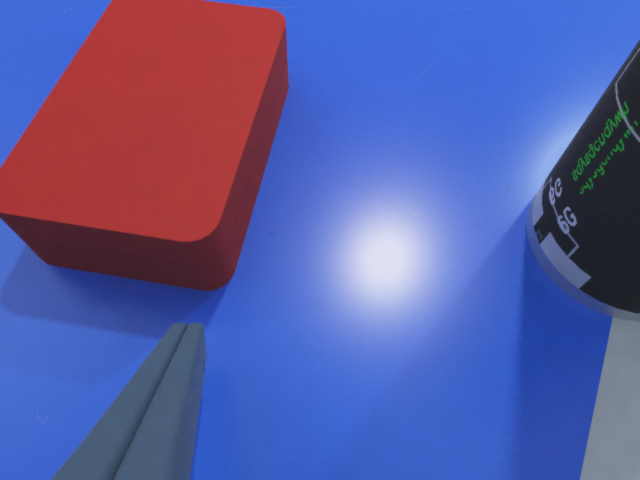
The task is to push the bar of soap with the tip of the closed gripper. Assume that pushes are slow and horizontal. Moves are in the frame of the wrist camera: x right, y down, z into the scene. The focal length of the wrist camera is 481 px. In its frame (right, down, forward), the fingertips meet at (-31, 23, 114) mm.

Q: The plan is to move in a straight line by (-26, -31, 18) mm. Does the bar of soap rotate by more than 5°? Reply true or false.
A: true

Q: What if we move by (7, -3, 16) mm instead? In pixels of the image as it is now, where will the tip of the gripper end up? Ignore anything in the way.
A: (233, 314)
